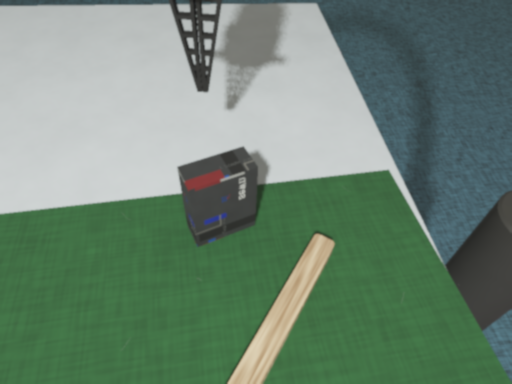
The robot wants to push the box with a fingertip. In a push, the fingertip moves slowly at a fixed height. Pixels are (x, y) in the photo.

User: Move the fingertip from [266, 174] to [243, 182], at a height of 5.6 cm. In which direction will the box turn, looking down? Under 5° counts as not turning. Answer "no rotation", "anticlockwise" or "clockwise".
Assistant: no rotation

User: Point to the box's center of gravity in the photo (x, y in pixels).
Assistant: [219, 198]
